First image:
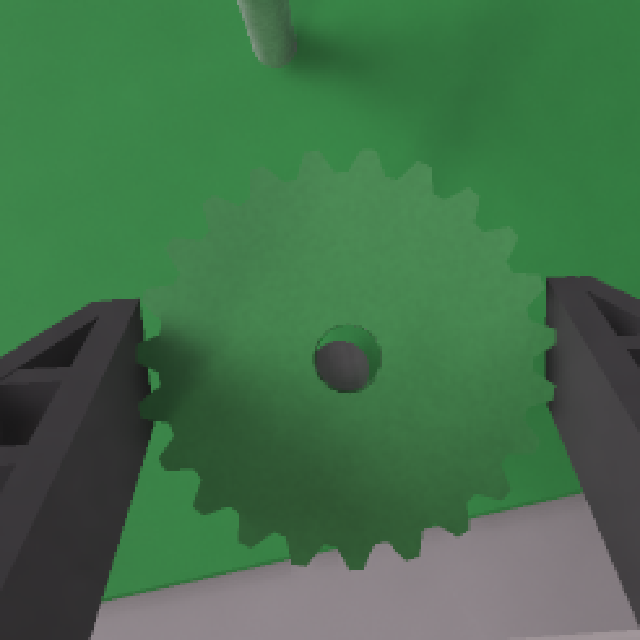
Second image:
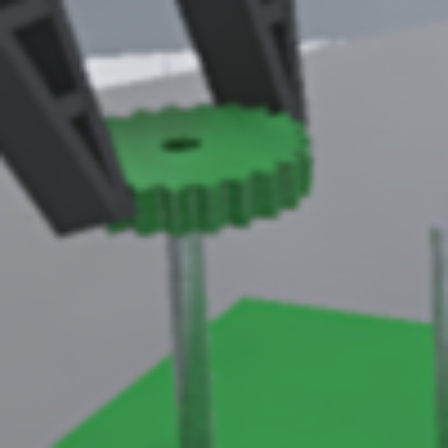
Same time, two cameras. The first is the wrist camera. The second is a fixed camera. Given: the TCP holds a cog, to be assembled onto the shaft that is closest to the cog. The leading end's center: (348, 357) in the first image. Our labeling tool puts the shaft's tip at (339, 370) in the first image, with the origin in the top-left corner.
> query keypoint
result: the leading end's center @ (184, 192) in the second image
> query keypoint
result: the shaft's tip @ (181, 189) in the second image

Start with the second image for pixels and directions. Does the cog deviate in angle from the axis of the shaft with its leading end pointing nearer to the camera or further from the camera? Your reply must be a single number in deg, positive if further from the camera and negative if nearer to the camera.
0
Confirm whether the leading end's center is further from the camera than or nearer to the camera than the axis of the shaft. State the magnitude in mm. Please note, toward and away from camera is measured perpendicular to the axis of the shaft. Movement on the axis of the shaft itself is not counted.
1.6 mm nearer
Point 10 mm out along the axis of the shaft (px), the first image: (338, 372)
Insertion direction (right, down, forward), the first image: [-0.08, 0.01, 1.00]
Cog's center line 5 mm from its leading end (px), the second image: (182, 162)
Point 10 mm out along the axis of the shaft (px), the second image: (177, 131)
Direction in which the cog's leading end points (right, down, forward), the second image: [0.08, 0.90, 0.43]
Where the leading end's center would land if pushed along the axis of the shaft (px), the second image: (184, 193)
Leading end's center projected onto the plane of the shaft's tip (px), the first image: (348, 357)
